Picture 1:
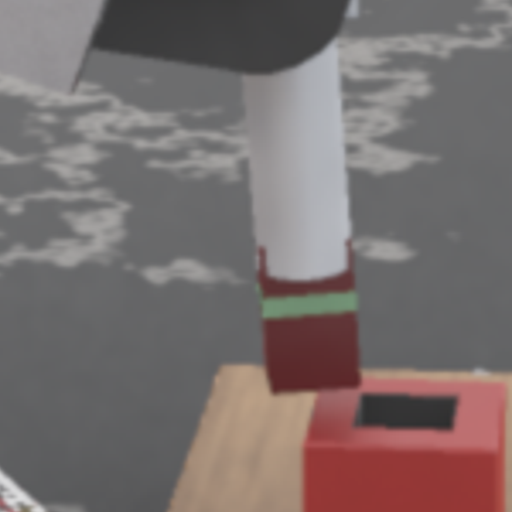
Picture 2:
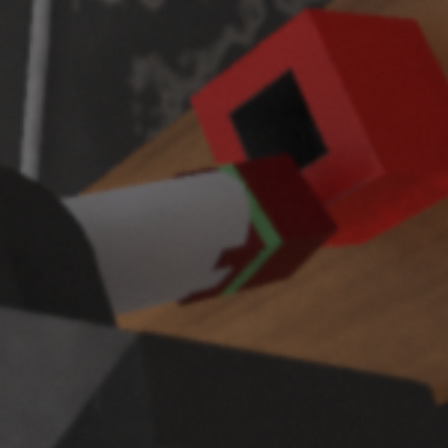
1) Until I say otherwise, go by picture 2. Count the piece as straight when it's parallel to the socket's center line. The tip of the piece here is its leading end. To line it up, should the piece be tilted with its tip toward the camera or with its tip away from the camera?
Tilt it 4° with its tip away from the camera.
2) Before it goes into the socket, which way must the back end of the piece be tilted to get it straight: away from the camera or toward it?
The back end must be tilted 4° toward the camera.
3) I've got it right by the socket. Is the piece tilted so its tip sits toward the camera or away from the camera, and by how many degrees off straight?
Tip toward the camera, 4°
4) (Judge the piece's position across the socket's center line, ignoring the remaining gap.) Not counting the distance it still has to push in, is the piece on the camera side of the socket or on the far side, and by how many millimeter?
On the camera side, 4.1 mm.
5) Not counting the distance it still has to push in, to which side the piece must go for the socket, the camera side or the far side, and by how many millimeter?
To the far side, 4.1 mm.
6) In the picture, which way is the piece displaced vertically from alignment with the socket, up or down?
Down
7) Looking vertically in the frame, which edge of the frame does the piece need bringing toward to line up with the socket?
The top edge
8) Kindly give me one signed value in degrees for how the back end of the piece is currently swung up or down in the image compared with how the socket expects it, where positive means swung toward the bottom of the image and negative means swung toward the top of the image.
+7°
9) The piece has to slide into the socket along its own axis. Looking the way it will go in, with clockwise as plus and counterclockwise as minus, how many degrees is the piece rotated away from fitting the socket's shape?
-10°
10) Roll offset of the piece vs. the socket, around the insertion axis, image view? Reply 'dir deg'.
ccw 10
